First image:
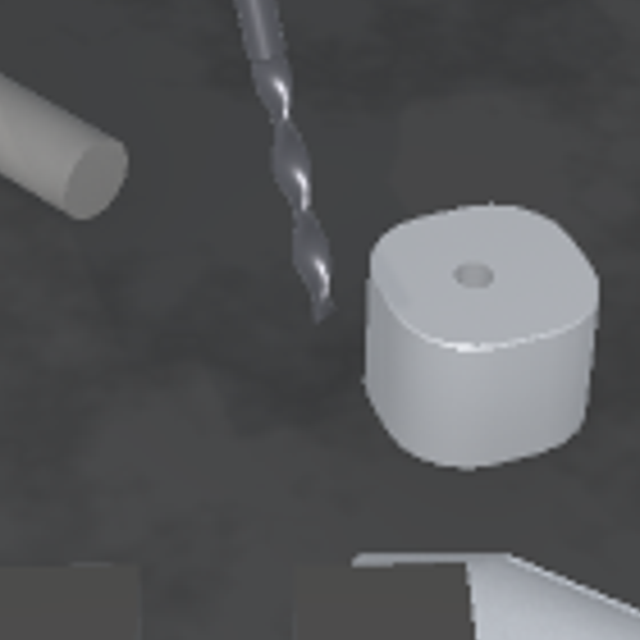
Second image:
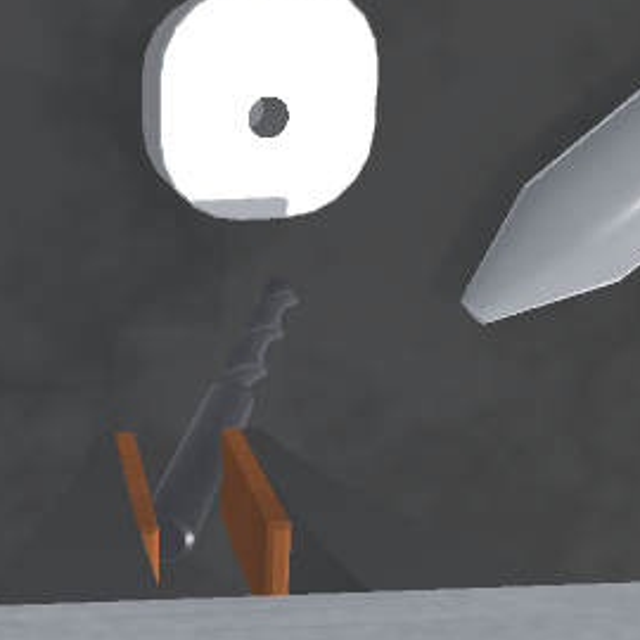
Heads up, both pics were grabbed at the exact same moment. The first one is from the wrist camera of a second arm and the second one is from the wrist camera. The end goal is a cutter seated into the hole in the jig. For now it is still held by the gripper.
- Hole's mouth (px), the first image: (474, 275)
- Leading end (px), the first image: (323, 313)
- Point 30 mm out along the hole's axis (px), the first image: (486, 117)
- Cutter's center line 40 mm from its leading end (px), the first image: (268, 61)
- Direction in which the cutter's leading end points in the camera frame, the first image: [0.21, 0.95, 0.24]
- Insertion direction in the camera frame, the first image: [-0.01, 0.85, 0.53]
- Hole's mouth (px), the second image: (268, 117)
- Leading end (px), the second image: (282, 290)
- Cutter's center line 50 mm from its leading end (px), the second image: (214, 431)
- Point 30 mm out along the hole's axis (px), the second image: (320, 133)
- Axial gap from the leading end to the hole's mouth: 1.7 mm
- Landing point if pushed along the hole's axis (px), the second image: (280, 288)
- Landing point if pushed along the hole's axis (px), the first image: (323, 322)

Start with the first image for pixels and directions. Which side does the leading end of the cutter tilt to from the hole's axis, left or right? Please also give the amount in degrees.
Right, 14°

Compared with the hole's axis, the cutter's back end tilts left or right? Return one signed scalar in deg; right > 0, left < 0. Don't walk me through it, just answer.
-14

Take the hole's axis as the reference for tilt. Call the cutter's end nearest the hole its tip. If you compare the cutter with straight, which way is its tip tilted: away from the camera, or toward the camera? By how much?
Toward the camera, 17 degrees

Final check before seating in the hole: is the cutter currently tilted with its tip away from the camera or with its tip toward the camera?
It is tilted with its tip 17° toward the camera.

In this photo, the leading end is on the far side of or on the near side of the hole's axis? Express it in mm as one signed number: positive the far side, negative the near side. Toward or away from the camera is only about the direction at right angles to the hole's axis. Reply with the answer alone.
-12.9

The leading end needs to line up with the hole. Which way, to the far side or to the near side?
Far side

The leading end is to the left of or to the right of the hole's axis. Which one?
Left

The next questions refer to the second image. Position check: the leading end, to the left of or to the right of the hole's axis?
Right

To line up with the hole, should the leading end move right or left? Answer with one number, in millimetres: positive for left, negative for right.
+3.9
